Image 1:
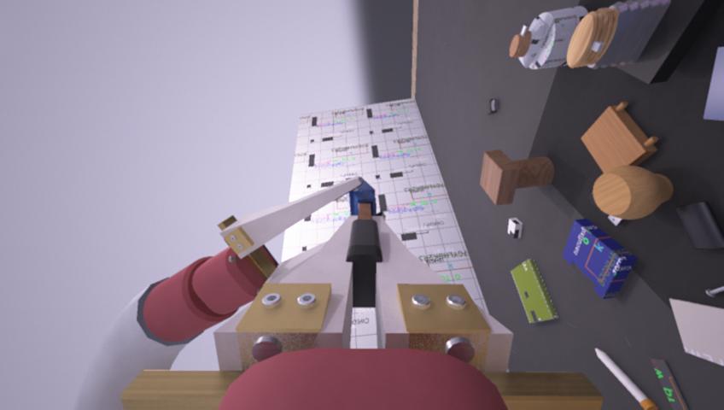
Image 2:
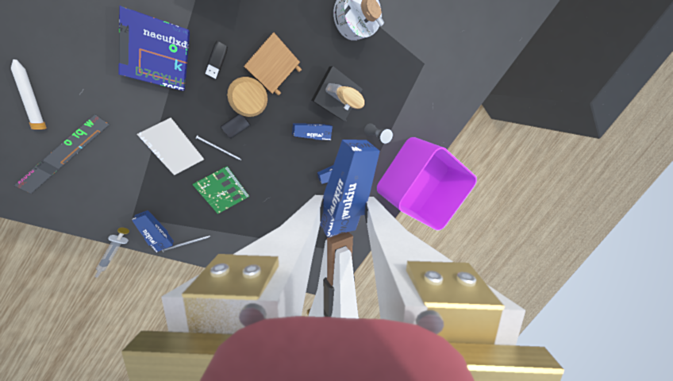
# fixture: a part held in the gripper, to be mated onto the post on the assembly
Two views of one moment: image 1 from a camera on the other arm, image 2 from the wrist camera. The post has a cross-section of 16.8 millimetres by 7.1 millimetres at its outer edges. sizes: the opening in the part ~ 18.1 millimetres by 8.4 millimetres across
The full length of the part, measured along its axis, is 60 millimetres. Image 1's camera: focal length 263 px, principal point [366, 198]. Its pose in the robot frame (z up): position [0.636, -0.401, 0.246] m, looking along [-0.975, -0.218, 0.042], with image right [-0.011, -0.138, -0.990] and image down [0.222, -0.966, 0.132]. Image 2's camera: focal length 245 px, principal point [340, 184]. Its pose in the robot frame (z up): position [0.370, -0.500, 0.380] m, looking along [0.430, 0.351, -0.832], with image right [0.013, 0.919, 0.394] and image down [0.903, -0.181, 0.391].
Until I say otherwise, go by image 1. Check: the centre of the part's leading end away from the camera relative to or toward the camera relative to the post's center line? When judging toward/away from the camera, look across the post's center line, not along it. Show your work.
Image 1: leading end at [367, 214], post at [364, 216]
Image 2: leading end at [337, 226], post at [340, 237]
Let g be the gap along the axis, d the offset away from image 1's camera, and s the offset to the right in image 1
s ≈ 1.6 mm
In image 1 it looks 1.4 mm out along the axis: 0.32 g - 0.95 d + 0.01 s = 1.4
In image 2 it looks 6.7 mm out along the axis: 0.79 g - 0.32 d + 0.52 s = 6.7
Solving: g = 7.9 mm, d = 1.2 mm
Answer: Away
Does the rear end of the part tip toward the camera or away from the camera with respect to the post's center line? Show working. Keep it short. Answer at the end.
Leading end at [367, 214]
50 mm back along its center line: [355, 189]
If it were straight, that would be at [366, 196]
The difference has a component of 6.6 px toward the camera
At about 1.15 px/mm, that's 6.6 / 1.15 = 5.7 mm
Its rear end leans asin(5.7 / 50) = 7° that way, so its leading end points away from the camera
Answer: Toward
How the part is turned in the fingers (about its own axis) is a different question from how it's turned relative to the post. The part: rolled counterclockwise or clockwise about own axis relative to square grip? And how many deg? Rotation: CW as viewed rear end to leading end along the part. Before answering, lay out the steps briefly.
Across its leading end, its midline runs from [357, 215] to [376, 213]
Square in the fingers, that would run from [359, 219] to [375, 209]
So it's rolled about 30° counterclockwise
Answer: Counterclockwise, 30 deg
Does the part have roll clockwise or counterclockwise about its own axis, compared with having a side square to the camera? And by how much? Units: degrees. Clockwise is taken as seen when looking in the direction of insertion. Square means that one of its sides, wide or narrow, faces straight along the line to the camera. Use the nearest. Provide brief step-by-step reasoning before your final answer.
Across its leading end, its midline runs from [357, 215] to [376, 213]
Square to the camera, that would run from [358, 218] to [375, 210]
So it's rolled about 22° counterclockwise
Answer: Counterclockwise, 22 deg
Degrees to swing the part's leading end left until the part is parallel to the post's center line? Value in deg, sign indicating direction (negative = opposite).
11
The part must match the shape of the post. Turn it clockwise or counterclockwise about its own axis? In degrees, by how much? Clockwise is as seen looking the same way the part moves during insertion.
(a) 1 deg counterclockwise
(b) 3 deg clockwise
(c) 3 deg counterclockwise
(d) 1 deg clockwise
c
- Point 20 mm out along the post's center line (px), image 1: [364, 207]
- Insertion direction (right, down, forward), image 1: [0.00, 0.25, -0.97]
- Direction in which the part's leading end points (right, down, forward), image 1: [0.20, 0.36, -0.91]
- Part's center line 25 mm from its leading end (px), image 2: [346, 196]
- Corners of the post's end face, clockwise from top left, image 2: [326, 238], [347, 230], [353, 236], [332, 244]
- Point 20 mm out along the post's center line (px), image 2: [340, 211]
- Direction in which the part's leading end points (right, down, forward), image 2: [-0.22, 0.83, 0.51]
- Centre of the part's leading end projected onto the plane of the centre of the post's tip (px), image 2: [337, 236]
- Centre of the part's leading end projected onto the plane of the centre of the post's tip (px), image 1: [367, 218]
